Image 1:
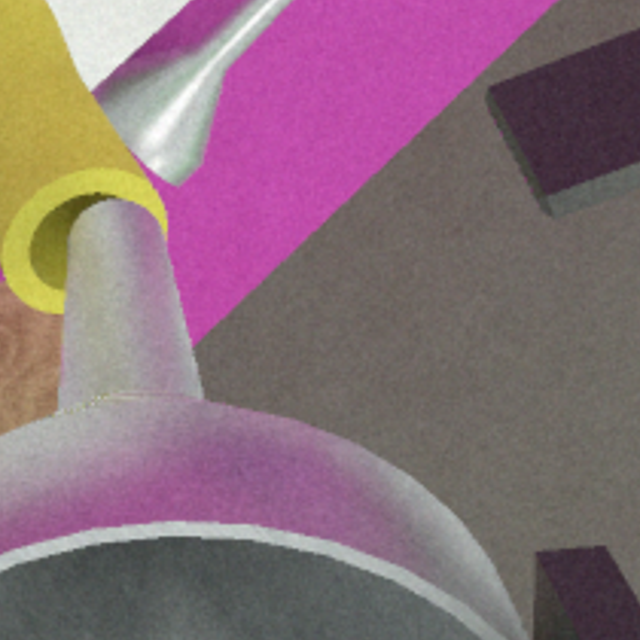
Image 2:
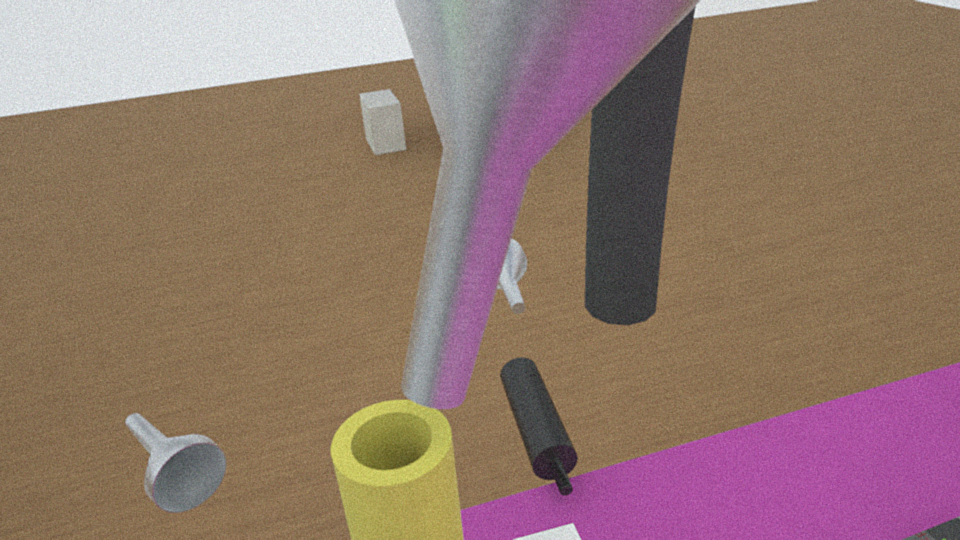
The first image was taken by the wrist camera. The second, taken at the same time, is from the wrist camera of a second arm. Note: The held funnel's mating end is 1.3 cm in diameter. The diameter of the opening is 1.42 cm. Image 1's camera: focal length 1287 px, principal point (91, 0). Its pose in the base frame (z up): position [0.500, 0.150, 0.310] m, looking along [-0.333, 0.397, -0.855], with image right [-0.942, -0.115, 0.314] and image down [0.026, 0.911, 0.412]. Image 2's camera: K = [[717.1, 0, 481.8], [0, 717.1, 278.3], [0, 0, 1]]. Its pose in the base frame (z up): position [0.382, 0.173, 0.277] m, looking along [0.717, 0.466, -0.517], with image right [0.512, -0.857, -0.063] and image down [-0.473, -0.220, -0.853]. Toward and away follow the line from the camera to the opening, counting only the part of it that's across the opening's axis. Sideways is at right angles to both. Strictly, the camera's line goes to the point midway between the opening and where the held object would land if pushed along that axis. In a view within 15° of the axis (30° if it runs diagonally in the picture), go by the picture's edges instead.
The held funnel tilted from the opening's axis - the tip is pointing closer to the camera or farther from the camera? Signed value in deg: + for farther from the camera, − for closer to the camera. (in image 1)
16.9
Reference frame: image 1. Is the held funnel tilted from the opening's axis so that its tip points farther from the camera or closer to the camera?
farther
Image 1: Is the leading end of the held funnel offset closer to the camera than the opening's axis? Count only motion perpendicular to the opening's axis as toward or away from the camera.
yes
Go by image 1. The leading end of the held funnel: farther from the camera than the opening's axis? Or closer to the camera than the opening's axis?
closer
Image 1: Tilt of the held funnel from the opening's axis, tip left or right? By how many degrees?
right, 11.1°
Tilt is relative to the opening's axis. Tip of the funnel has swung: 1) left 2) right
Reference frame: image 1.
2
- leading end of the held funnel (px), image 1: (116, 243)
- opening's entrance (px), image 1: (86, 243)
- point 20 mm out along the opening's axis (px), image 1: (144, 350)
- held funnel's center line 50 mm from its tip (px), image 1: (144, 558)
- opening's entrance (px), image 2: (391, 439)
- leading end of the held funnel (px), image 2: (432, 391)
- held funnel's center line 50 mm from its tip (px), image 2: (507, 76)
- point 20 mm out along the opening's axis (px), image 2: (375, 347)
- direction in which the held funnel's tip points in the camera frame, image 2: [-0.23, 0.92, 0.33]
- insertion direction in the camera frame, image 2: [0.06, 0.85, 0.52]
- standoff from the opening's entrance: 12.9 mm
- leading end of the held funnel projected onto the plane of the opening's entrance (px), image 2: (440, 450)
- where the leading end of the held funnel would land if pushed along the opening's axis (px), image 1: (80, 180)
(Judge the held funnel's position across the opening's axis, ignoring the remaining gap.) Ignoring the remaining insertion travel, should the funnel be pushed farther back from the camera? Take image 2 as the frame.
Yes.
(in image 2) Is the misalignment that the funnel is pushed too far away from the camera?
No
